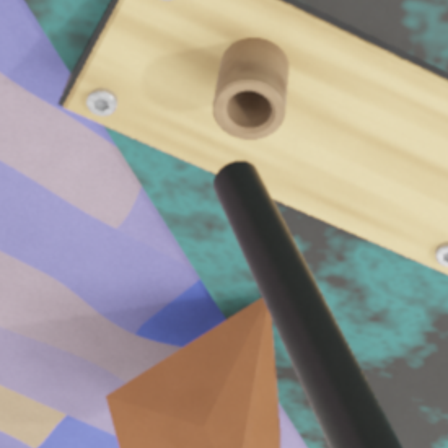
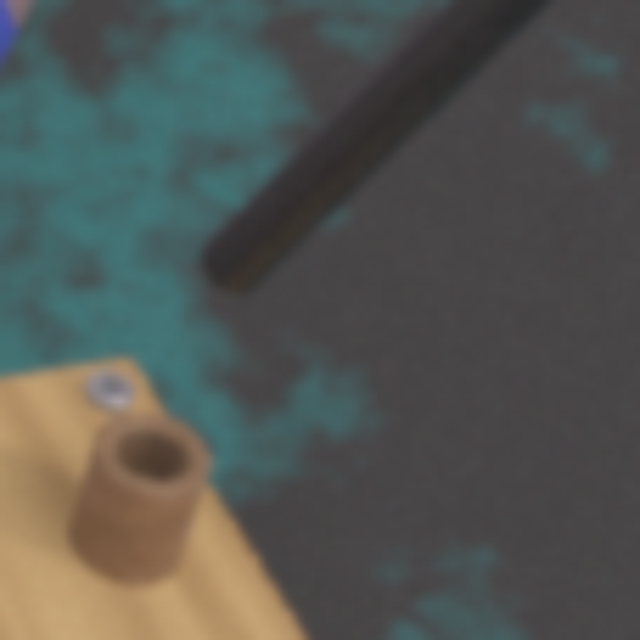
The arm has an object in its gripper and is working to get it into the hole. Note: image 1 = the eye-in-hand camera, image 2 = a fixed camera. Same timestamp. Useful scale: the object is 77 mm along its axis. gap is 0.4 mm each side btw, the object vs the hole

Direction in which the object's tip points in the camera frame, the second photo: [-0.42, 0.57, 0.71]
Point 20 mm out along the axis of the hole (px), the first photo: (237, 193)
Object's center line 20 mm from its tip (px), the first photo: (279, 270)
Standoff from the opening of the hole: 22 mm
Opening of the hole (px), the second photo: (152, 450)
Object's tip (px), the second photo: (229, 267)

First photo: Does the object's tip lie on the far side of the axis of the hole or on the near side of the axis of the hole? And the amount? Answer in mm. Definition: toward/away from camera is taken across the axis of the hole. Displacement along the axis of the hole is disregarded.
4 mm to the near side

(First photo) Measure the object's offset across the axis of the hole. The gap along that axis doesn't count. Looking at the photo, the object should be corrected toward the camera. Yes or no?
No
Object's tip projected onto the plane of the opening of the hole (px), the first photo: (248, 89)
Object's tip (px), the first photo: (236, 180)
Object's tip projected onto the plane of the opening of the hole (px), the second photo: (178, 431)

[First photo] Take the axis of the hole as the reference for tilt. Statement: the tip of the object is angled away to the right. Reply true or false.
false

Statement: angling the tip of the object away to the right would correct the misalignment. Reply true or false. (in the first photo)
true
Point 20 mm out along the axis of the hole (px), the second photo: (197, 304)
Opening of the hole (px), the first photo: (248, 111)

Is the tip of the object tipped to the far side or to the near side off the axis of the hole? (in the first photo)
Far side

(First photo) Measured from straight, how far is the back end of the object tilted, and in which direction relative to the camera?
6°, toward the camera
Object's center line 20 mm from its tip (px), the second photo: (341, 156)
